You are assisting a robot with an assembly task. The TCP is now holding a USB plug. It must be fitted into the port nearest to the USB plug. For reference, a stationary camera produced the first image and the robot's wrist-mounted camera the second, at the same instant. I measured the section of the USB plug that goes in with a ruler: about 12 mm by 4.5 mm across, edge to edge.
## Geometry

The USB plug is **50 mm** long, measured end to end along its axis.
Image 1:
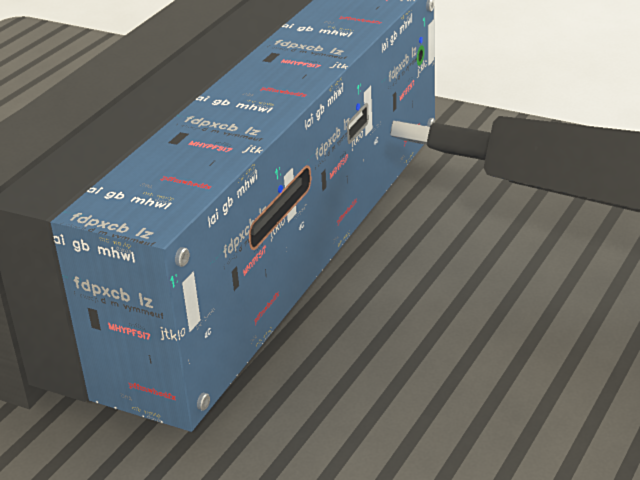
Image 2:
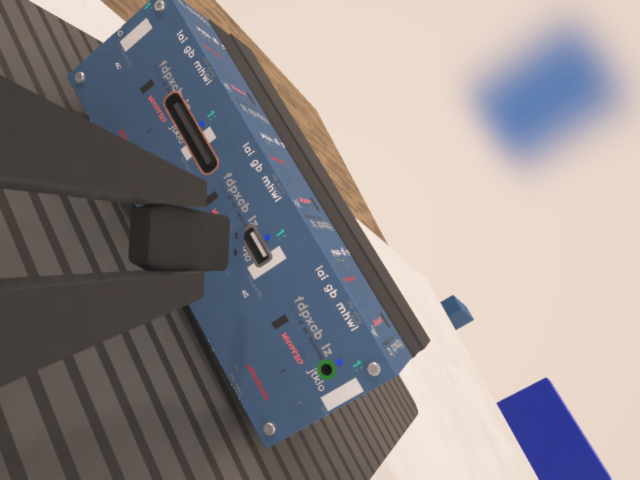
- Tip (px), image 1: (398, 130)
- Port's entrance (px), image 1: (358, 123)
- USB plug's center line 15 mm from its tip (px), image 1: (447, 139)
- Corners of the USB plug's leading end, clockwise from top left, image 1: (392, 120), (408, 125), (404, 140), (389, 135)
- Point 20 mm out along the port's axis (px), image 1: (422, 134)
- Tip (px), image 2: (237, 244)
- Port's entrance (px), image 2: (255, 245)
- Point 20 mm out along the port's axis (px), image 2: (227, 245)
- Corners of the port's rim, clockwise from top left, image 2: (241, 234), (252, 226), (270, 257), (258, 265)
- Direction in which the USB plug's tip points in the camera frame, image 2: [0.32, 0.05, 0.95]
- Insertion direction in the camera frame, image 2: [0.31, 0.01, 0.95]
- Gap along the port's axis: 12.9 mm
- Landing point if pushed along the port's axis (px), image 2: (255, 245)
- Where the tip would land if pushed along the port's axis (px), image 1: (357, 123)
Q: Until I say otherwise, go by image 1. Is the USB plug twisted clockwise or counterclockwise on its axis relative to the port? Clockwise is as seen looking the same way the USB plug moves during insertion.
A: Clockwise
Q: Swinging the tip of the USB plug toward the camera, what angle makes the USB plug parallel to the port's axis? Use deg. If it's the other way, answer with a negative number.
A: 2
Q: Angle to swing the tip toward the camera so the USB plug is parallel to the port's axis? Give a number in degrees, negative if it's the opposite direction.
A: 2
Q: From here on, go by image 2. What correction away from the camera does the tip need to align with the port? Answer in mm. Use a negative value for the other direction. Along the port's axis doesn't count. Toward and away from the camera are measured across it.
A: -0.1
